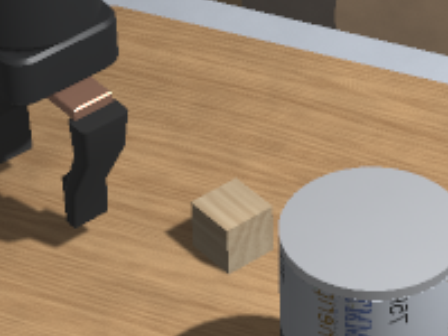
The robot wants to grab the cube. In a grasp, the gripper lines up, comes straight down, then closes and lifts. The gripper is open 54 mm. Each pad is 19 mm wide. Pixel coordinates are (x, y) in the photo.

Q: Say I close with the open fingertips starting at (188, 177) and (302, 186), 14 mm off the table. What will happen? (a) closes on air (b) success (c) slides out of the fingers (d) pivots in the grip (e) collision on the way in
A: a
